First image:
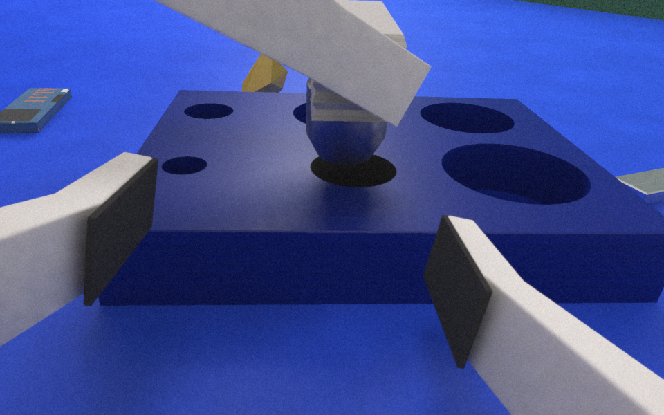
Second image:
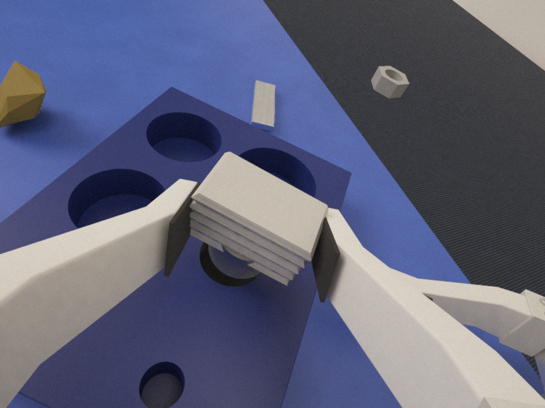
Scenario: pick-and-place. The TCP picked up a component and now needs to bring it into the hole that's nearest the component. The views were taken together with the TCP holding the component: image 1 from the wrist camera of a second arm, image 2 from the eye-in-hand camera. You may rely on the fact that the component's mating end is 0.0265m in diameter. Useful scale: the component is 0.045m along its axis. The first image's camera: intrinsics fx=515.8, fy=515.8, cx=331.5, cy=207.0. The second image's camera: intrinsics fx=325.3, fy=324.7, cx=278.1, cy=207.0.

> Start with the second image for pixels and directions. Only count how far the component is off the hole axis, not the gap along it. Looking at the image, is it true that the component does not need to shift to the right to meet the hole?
Yes
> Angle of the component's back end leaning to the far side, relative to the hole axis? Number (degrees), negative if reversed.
-1
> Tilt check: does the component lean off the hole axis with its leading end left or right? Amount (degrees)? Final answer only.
4 degrees left
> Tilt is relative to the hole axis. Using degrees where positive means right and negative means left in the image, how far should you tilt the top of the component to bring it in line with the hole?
-4°
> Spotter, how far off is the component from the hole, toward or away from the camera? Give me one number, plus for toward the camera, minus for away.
+4 mm
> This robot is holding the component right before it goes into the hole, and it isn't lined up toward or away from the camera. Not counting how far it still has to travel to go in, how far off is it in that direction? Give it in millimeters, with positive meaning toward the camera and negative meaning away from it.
+4 mm
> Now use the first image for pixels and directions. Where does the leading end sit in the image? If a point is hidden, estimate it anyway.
(344, 151)
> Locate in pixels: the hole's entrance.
(353, 167)
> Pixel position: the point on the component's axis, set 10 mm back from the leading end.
(346, 124)
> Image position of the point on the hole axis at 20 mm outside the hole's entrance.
(357, 112)
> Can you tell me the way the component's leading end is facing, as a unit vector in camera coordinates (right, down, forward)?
[-0.05, 0.84, 0.55]
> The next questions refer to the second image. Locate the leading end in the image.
(235, 257)
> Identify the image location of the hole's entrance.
(232, 256)
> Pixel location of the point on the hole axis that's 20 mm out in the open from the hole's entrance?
(240, 233)
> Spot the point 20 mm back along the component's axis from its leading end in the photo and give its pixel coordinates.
(247, 235)
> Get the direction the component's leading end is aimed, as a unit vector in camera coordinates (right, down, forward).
[-0.35, 0.55, 0.76]
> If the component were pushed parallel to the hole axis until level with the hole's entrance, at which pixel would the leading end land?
(232, 264)
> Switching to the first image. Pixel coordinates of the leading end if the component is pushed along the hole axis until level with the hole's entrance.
(343, 169)
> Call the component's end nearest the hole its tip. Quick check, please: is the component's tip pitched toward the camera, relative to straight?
No
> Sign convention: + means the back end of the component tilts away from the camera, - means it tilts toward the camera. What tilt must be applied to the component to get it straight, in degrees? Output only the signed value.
+4
